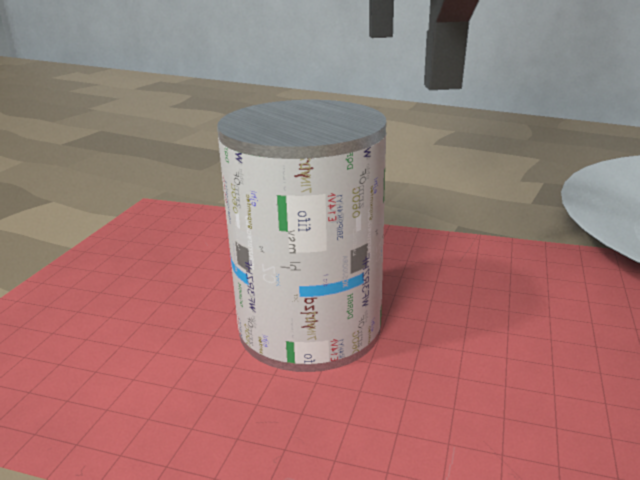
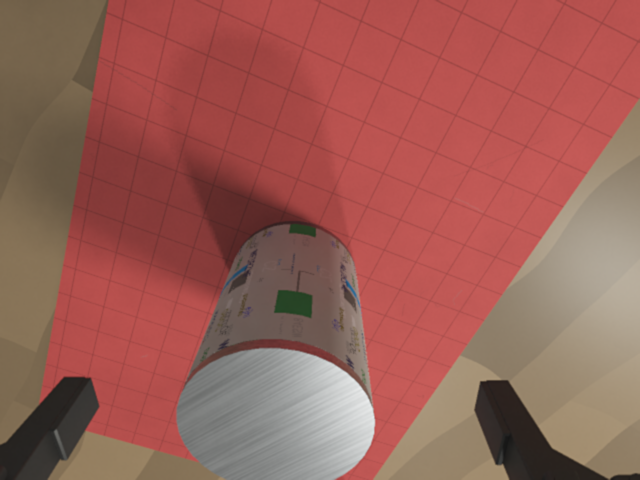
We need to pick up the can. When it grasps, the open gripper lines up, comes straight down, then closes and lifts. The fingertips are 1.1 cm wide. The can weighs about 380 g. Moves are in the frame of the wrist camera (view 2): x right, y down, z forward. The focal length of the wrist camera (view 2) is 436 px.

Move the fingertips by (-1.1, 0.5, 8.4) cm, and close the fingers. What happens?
It's held firmly, and lifts cleanly.

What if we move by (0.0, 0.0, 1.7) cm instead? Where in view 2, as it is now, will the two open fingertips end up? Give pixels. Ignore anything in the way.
(123, 373) and (457, 375)

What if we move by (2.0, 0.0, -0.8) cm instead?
(158, 401) and (565, 405)

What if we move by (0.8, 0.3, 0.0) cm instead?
(124, 402) and (505, 406)

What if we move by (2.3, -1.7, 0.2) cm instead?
(181, 330) and (556, 332)

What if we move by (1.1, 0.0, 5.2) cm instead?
(191, 346) and (457, 348)

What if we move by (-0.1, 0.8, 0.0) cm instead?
(91, 419) and (471, 423)
